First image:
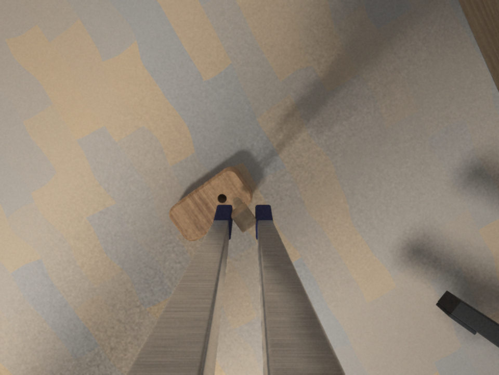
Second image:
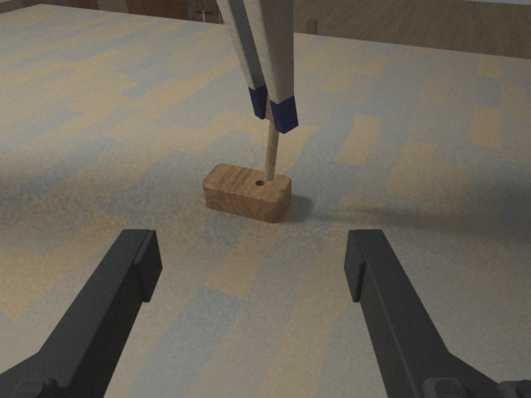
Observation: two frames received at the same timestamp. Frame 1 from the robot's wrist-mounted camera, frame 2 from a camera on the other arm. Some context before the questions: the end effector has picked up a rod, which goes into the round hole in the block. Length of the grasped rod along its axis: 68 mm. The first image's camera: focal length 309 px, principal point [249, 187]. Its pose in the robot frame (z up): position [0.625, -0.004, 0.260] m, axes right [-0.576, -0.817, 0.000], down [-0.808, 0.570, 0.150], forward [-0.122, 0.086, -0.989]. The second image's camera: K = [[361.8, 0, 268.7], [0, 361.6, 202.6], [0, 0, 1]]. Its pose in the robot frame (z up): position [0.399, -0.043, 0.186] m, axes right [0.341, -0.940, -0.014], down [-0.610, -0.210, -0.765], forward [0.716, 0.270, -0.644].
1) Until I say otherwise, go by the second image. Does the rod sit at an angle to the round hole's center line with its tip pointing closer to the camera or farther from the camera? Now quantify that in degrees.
3° farther
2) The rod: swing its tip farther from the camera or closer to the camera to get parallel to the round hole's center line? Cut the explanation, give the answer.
closer
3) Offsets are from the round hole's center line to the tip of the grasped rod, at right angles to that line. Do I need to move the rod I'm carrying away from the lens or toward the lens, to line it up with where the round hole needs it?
I need to move it away from the lens.
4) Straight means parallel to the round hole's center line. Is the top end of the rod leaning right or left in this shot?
Right.
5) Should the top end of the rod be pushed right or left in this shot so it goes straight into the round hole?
Left.
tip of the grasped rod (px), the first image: [236, 201]
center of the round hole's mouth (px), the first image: [222, 198]
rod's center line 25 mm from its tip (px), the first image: [239, 207]
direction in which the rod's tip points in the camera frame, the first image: [-0.10, -0.10, 0.99]
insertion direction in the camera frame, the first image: [0.00, -0.15, 0.99]
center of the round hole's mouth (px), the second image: [260, 183]
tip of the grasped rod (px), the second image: [268, 178]
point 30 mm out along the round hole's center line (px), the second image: [258, 148]
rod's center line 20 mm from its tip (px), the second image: [271, 155]
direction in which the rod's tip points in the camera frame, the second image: [-0.09, 0.73, 0.68]
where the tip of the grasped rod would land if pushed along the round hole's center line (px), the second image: [269, 191]
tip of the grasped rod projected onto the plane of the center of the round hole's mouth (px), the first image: [237, 198]
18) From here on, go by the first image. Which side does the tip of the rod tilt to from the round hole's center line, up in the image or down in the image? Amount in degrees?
3° down
